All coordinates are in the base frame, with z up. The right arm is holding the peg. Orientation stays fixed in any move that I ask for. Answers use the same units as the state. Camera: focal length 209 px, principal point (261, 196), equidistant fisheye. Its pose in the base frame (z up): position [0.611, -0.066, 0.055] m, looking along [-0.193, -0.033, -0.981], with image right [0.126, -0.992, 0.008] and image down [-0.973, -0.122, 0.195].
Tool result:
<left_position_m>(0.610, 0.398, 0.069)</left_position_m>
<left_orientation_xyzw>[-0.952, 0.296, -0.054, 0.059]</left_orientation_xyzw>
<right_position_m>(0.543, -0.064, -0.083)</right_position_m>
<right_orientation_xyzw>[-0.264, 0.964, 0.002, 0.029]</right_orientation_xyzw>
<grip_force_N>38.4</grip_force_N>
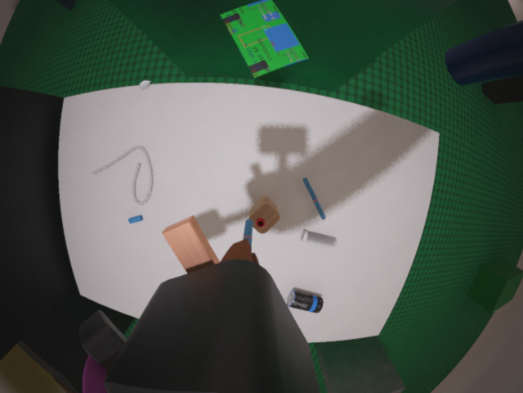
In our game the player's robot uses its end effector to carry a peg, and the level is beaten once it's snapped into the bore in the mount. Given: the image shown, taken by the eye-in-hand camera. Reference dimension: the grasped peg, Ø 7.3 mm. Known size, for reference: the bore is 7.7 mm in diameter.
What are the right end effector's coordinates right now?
(0.543, -0.064, -0.083)
